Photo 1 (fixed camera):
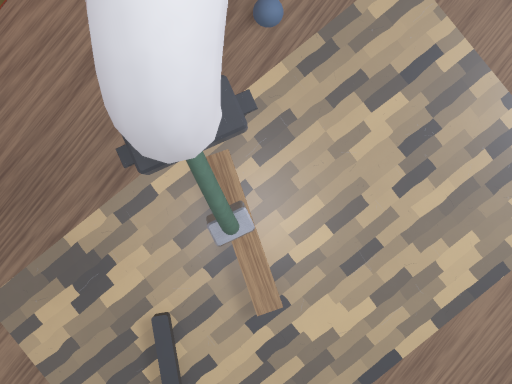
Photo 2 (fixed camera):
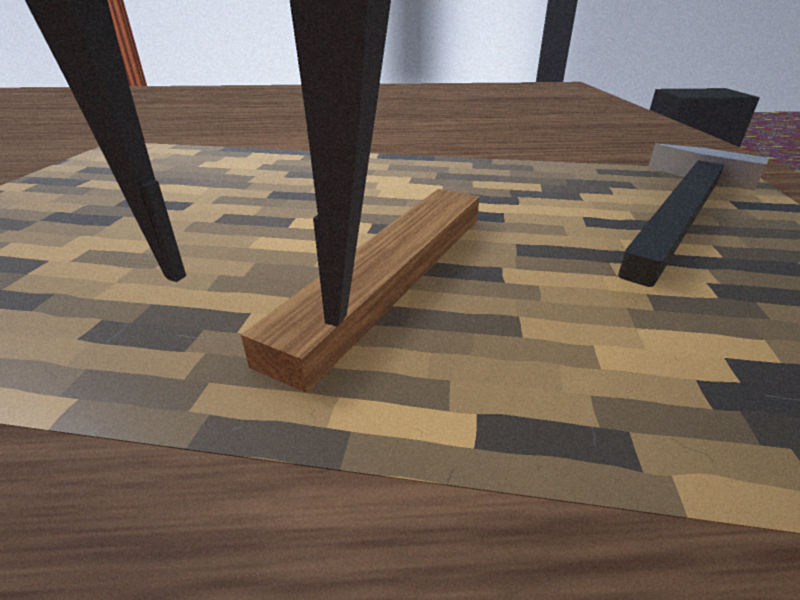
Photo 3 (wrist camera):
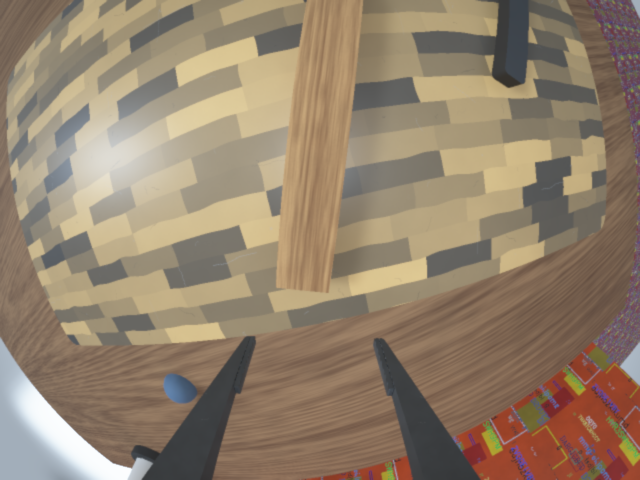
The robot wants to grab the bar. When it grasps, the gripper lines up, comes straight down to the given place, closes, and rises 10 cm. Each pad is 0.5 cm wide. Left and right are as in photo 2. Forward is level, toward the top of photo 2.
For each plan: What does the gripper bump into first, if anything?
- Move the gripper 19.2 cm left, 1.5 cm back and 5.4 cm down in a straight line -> The table
